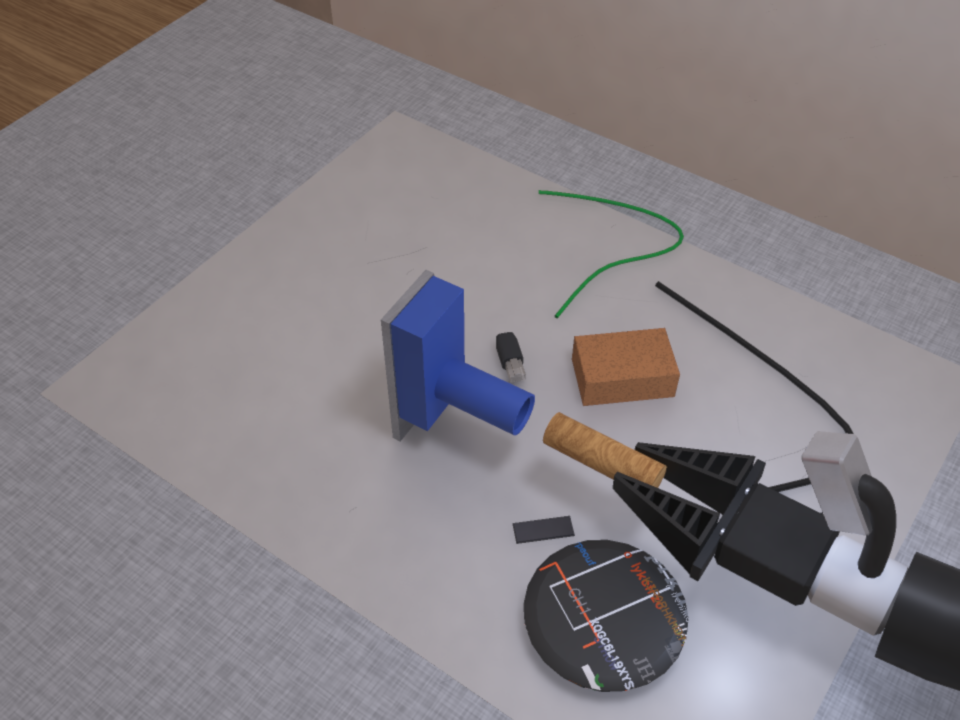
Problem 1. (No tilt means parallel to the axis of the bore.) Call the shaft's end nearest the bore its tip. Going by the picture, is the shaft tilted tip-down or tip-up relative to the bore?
tip-up

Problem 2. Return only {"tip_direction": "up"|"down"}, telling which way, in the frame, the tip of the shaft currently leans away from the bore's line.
{"tip_direction": "up"}

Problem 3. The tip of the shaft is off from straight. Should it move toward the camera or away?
toward
